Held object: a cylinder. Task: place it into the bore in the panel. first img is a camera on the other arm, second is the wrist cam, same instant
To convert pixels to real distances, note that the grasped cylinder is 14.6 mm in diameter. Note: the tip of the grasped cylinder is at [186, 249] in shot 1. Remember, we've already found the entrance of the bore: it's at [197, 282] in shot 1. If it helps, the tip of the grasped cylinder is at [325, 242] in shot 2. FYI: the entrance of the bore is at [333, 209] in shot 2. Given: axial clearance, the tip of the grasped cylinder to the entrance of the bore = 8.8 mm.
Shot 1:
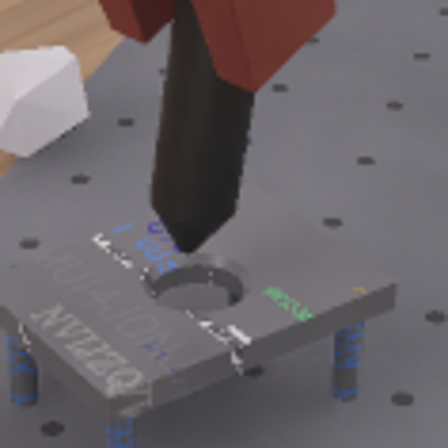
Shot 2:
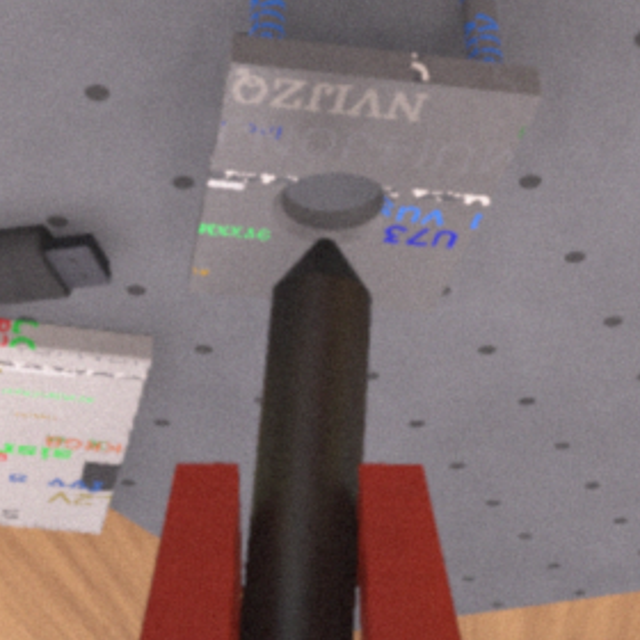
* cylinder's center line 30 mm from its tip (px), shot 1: [210, 84]
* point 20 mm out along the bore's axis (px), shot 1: [197, 178]
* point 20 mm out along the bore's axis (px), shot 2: [336, 321]
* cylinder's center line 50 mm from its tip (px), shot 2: [299, 588]
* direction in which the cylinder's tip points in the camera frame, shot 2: [0.10, -0.85, 0.51]
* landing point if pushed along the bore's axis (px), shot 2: [324, 194]
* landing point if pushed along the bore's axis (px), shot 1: [186, 294]
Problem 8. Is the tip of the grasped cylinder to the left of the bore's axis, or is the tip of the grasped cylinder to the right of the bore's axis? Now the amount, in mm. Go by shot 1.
left, 2.0 mm
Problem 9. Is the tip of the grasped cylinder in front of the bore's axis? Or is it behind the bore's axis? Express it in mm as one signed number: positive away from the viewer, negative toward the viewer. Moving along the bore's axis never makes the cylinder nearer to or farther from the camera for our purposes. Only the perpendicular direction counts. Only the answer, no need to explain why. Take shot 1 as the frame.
-3.8
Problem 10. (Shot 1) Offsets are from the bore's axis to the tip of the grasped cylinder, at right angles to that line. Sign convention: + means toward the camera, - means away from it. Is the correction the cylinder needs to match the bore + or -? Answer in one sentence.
The correction is -.
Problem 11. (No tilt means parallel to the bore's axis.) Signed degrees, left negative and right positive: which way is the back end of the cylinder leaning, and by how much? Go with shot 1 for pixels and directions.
+8°
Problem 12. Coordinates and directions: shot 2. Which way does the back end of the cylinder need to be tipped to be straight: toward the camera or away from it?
The back end needs to be tipped toward the camera.
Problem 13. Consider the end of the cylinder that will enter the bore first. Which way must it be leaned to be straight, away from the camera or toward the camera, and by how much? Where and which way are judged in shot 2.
Away from the camera, 6°
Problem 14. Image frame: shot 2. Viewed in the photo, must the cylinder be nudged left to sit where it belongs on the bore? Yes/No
No
